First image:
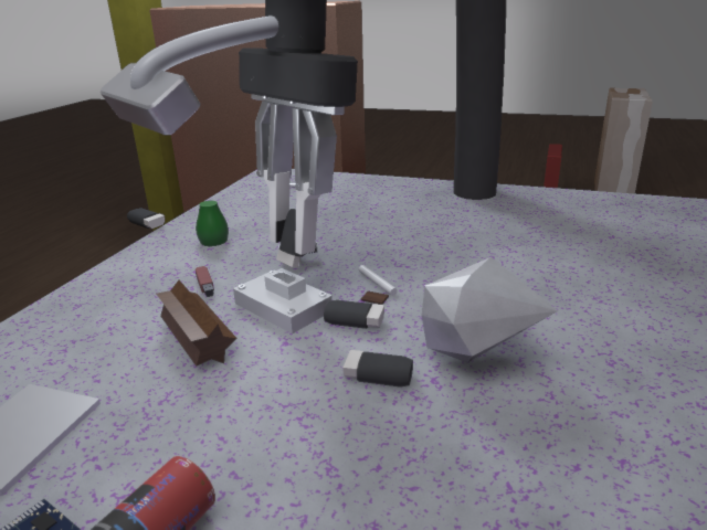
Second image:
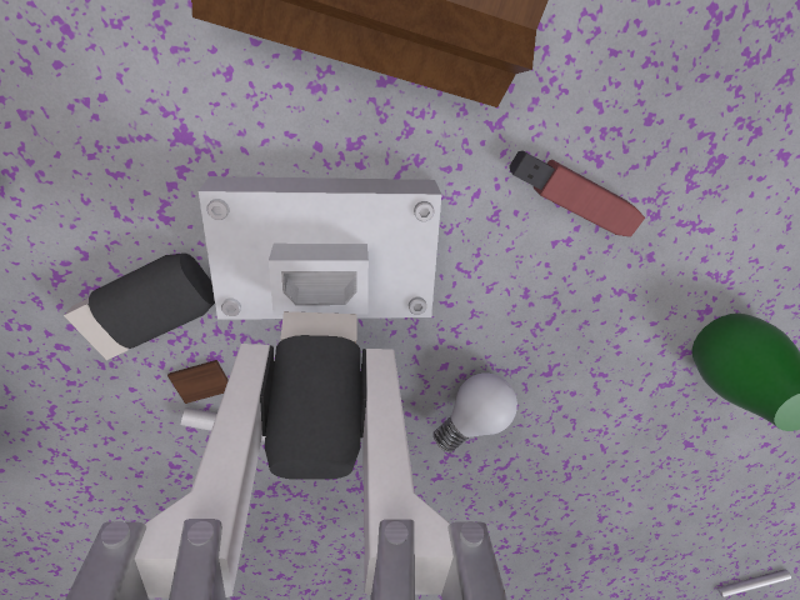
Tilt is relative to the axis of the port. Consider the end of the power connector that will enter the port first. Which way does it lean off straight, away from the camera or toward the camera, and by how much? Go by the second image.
Toward the camera, 22.0°
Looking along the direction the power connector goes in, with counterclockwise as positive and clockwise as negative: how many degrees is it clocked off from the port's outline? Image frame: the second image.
-3.2°
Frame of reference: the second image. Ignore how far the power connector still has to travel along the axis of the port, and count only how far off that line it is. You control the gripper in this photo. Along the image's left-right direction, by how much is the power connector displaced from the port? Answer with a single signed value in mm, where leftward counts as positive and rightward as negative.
-1.1 mm
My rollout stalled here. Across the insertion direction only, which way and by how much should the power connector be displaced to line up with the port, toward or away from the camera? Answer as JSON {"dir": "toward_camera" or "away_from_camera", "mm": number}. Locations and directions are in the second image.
{"dir": "toward_camera", "mm": 6.2}
